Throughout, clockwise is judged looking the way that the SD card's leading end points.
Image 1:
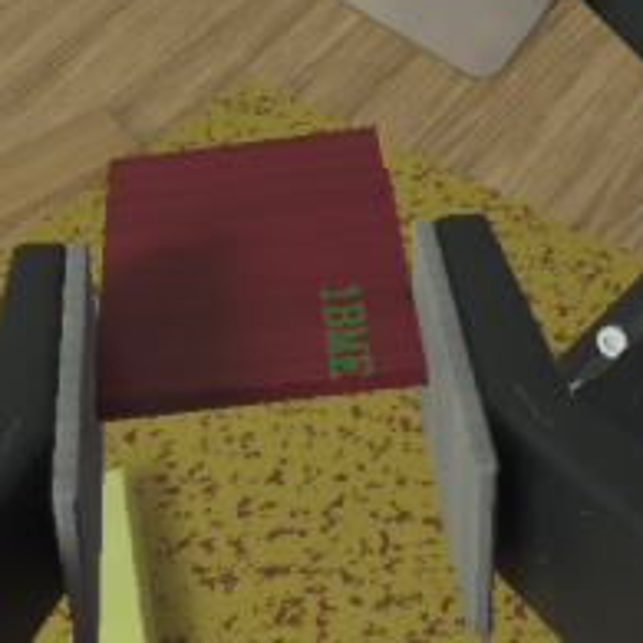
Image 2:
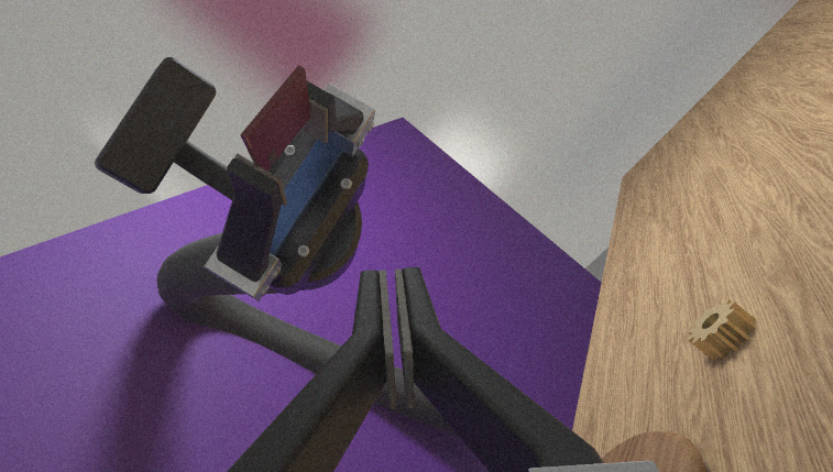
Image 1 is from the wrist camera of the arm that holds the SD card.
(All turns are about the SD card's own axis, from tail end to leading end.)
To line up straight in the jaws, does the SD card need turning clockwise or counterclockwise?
clockwise

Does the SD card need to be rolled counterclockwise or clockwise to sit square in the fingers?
clockwise
